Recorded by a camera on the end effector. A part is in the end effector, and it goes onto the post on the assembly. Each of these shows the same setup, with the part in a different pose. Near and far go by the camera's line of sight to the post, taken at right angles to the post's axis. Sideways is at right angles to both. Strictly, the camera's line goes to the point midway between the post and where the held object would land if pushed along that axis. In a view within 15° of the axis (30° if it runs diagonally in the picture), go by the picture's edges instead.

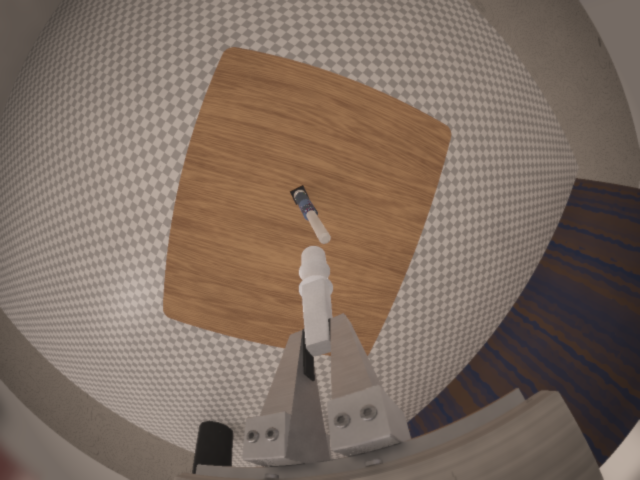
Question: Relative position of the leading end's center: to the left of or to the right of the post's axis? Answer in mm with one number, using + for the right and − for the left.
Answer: -12.9
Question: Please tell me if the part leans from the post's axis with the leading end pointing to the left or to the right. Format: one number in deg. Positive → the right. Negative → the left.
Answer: 10
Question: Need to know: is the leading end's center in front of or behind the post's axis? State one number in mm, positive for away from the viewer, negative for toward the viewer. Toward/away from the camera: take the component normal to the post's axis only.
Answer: 1.6
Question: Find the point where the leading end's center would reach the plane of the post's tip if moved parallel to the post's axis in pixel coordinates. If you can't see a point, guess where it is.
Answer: (310, 248)
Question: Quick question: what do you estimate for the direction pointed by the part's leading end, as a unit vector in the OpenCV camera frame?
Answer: [-0.06, -0.47, 0.88]

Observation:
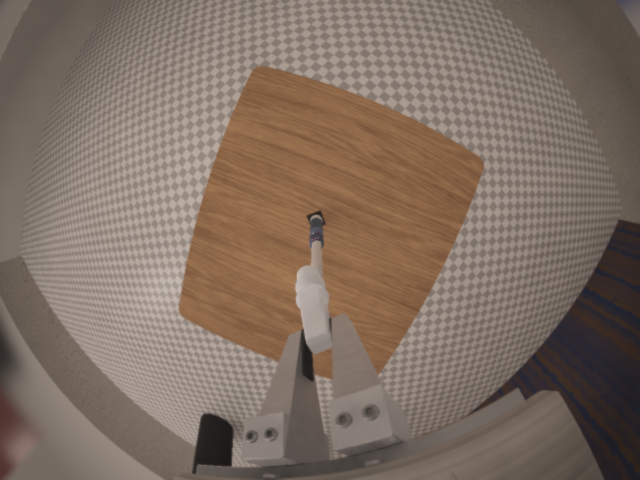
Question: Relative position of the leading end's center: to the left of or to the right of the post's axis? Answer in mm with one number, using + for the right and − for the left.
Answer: -6.1
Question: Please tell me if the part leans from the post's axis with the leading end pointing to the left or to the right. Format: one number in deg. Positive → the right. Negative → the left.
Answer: -5
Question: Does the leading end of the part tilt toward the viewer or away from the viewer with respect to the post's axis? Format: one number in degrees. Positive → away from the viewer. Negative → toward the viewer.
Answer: 9
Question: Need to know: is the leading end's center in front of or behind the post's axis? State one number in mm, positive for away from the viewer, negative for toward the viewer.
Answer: 0.0
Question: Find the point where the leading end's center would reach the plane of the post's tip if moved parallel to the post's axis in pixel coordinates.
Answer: (308, 274)
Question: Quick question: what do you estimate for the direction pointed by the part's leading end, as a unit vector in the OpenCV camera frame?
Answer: [-0.11, -0.24, 0.96]

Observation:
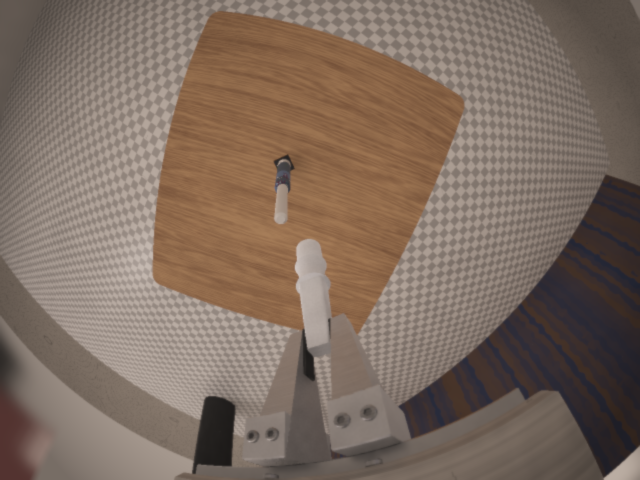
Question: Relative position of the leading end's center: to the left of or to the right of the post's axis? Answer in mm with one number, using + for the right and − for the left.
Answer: 17.4
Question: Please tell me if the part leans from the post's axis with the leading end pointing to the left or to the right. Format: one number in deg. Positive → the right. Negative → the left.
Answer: 0
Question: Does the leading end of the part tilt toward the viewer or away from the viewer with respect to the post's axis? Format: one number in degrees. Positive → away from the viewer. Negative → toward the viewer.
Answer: 0
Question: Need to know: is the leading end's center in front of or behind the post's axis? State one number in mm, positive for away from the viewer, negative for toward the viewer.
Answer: 21.3
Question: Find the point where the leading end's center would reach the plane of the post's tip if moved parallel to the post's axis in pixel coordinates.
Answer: (308, 245)
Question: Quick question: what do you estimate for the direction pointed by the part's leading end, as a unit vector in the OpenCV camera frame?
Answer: [-0.11, -0.54, 0.83]

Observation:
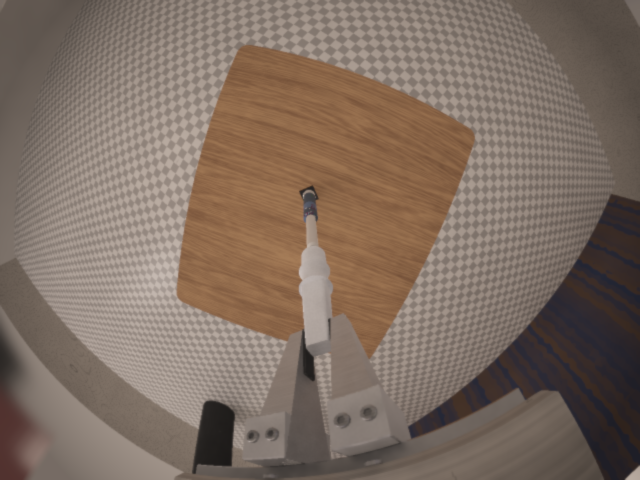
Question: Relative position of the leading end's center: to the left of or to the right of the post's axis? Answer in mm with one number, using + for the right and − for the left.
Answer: 0.0
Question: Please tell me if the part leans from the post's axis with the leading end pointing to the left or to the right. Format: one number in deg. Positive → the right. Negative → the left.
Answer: 0
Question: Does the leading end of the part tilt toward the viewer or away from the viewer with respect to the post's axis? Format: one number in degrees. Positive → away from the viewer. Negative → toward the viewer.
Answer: 0
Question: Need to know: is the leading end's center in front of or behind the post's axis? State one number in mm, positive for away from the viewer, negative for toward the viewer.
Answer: 0.0
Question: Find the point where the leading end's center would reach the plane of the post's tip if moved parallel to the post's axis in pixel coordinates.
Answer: (312, 248)
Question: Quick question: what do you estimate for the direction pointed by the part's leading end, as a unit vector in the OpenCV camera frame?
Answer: [-0.06, -0.47, 0.88]

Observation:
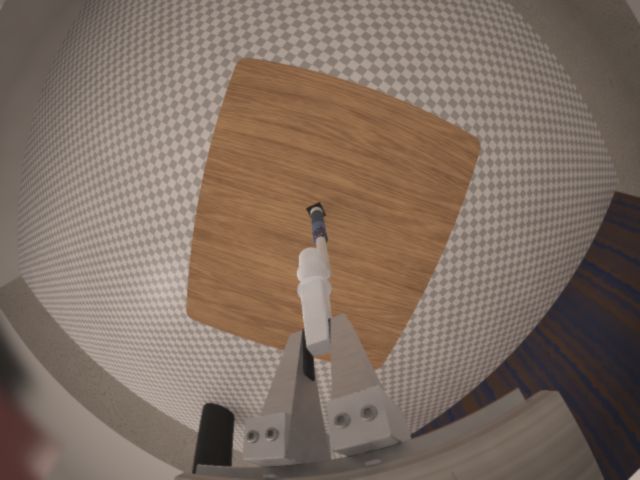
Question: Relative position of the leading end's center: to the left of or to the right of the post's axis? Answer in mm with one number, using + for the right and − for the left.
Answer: -9.3
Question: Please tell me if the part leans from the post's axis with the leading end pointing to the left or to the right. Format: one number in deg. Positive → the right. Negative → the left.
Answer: -1
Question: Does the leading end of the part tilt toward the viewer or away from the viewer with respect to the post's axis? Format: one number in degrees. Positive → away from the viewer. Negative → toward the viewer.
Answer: 1
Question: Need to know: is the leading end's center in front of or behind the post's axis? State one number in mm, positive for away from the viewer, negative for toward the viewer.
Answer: -16.9
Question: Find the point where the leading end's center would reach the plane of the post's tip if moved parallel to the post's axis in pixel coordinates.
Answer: (310, 257)
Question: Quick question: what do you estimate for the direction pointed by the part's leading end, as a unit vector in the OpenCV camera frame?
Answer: [-0.09, -0.45, 0.89]

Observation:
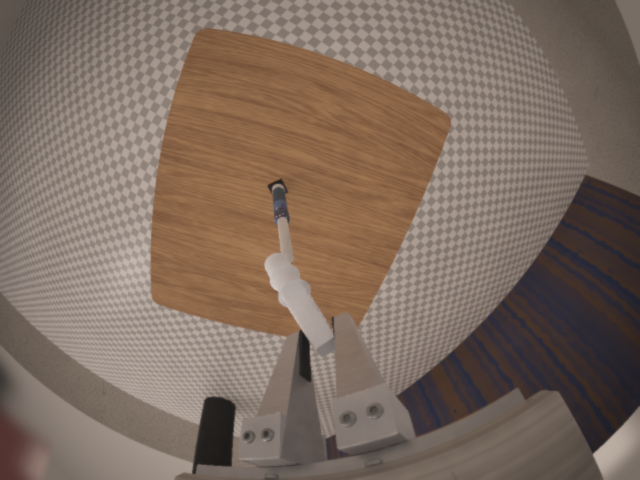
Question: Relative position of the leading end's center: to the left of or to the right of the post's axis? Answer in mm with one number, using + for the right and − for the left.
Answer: -8.5
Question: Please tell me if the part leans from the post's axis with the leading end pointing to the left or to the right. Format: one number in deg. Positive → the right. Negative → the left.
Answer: -14
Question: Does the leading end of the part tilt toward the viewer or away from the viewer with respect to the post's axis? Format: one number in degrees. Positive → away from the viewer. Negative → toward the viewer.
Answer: 8
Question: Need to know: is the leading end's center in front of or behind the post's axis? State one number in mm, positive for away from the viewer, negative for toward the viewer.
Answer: -2.2
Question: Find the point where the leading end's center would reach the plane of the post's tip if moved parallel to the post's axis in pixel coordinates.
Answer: (275, 259)
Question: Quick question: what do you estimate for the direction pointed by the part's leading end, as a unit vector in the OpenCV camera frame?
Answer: [-0.43, -0.40, 0.81]

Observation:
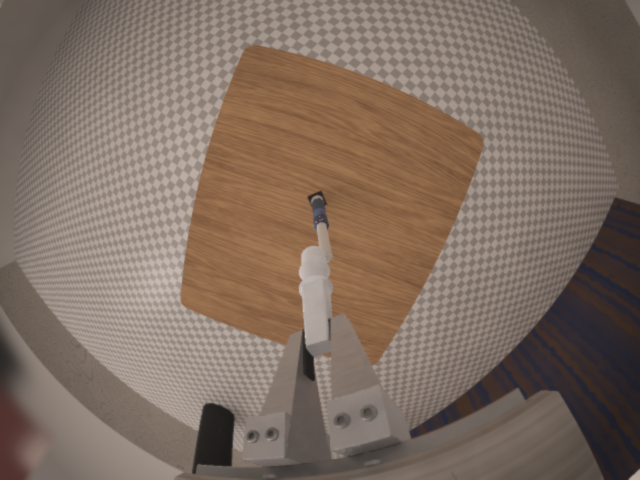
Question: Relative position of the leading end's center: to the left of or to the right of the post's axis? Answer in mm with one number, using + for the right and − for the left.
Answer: -9.0
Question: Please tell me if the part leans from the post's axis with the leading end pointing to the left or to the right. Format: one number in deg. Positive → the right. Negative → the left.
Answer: 0
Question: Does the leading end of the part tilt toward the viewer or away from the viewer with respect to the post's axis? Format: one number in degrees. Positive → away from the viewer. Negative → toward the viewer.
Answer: 0
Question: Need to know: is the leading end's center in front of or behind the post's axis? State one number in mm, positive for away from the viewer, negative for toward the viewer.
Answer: -5.1
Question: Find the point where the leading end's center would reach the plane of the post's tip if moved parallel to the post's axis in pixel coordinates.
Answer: (313, 254)
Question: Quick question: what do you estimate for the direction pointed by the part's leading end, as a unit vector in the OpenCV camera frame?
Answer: [-0.06, -0.47, 0.88]

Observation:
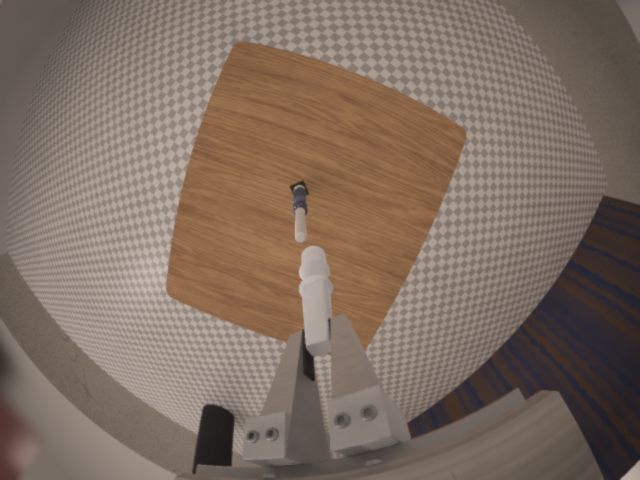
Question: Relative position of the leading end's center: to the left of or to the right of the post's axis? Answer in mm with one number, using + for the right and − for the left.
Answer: 7.8
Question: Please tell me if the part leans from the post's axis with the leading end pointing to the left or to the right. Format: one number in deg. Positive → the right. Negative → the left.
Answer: 1
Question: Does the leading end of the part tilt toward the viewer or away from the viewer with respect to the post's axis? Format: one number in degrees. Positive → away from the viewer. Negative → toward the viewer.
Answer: -1
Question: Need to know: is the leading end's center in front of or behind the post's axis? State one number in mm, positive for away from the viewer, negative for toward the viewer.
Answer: 7.6
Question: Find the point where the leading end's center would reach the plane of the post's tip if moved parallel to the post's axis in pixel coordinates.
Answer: (312, 246)
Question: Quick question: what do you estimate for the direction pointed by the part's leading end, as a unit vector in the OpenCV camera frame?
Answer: [-0.06, -0.47, 0.88]
